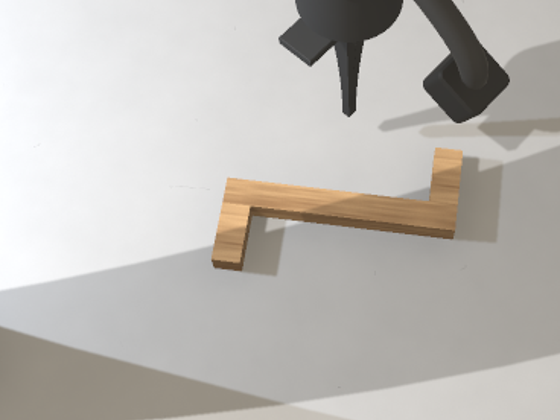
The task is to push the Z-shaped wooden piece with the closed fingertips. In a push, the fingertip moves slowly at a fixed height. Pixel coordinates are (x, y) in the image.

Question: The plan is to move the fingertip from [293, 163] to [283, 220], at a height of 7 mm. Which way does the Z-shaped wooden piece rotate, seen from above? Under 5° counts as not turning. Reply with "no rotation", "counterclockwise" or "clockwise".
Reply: counterclockwise

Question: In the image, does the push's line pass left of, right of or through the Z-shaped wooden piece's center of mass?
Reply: Left of it

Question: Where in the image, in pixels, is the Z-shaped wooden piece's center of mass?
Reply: [340, 208]
